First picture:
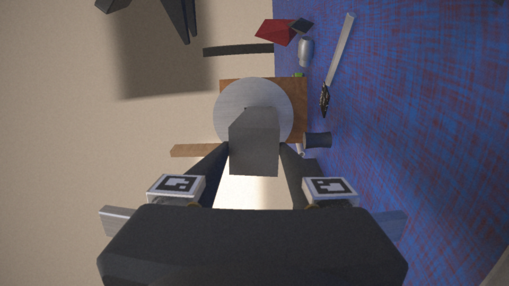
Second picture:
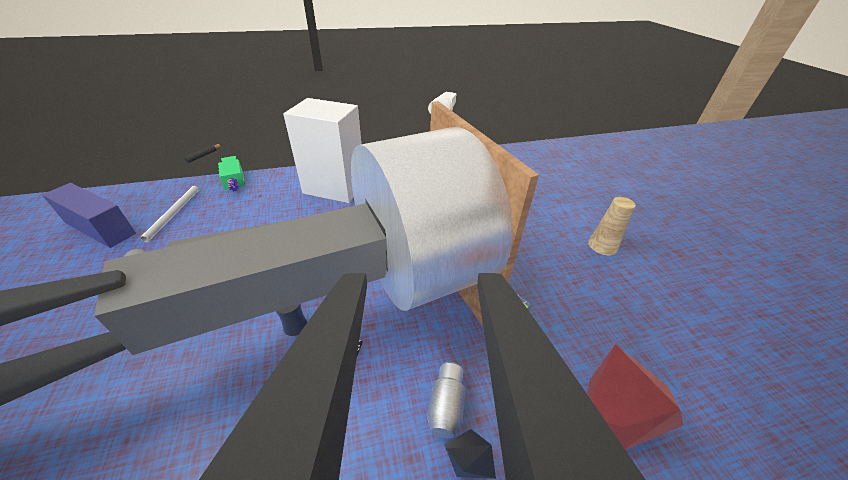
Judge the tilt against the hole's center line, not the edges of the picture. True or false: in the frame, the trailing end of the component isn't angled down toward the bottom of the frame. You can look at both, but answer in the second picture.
True
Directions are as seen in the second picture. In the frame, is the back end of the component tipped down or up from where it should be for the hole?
up
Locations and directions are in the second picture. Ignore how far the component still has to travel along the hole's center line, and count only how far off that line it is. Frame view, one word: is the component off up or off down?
down
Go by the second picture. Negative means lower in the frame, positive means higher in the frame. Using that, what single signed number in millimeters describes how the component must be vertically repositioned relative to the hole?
+3.1 mm
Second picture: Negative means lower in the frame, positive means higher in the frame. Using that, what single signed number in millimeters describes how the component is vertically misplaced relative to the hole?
-3.1 mm
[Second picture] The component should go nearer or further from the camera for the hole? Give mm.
Nearer, 2.2 mm.
